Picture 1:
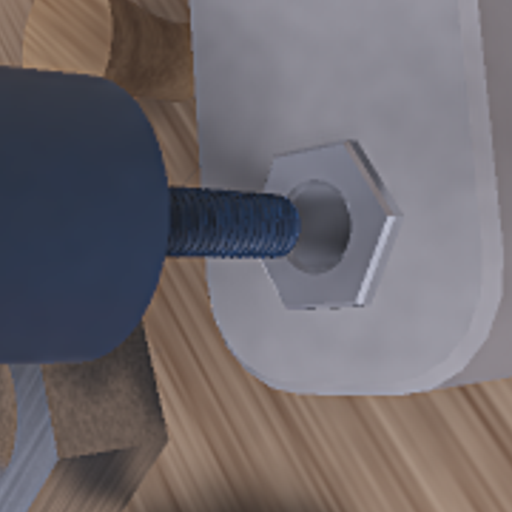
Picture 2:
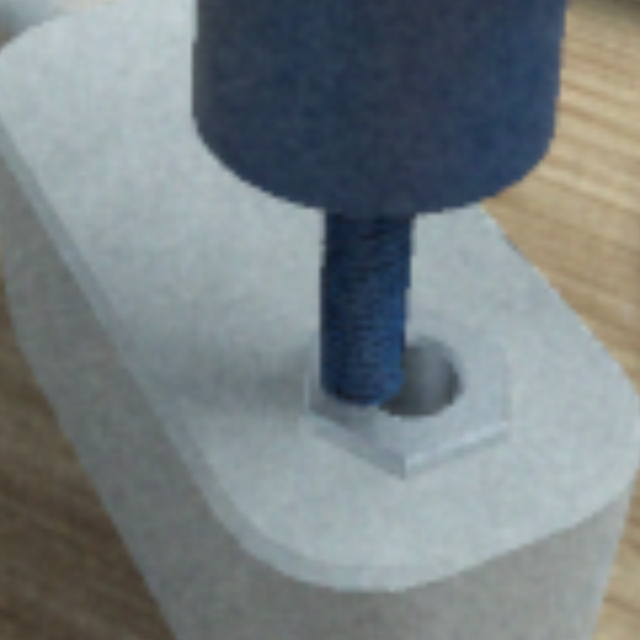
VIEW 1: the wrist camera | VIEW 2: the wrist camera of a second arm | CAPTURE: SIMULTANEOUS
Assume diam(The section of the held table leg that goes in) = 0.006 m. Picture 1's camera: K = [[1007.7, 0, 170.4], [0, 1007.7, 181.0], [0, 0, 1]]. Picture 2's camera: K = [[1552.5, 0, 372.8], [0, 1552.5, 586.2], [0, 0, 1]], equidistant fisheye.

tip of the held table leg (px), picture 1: (276, 226)
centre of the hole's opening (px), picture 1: (313, 226)
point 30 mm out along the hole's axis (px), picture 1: (37, 218)
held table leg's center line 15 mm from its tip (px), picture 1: (155, 220)
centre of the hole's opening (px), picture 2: (407, 374)
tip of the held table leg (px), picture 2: (360, 378)
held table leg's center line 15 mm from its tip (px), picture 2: (368, 212)
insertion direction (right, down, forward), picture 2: [-0.04, 0.59, 0.80]
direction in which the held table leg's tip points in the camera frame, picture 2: [-0.04, 0.60, 0.80]
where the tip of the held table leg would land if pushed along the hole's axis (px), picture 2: (359, 386)
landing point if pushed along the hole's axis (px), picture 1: (282, 226)
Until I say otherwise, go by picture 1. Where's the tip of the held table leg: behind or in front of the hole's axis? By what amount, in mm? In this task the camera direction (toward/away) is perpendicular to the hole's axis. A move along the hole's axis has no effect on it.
4 mm behind
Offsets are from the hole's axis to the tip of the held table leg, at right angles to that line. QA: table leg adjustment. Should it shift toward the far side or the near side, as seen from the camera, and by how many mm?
Near side, 4 mm
